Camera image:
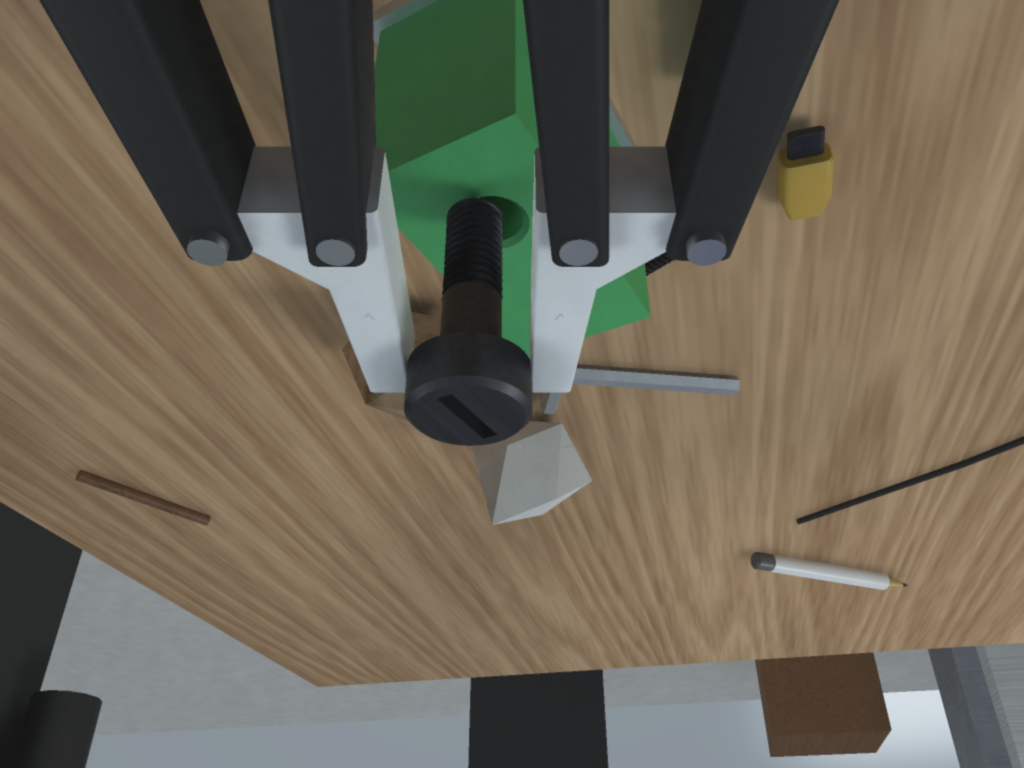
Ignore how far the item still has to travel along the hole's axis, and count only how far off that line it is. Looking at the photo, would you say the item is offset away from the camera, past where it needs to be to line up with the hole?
No
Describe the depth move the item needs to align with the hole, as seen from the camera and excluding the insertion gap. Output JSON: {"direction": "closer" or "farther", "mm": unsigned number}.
{"direction": "farther", "mm": 4.5}
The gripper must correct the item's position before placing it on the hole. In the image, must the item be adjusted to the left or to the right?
To the right
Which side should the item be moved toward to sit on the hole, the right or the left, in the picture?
right
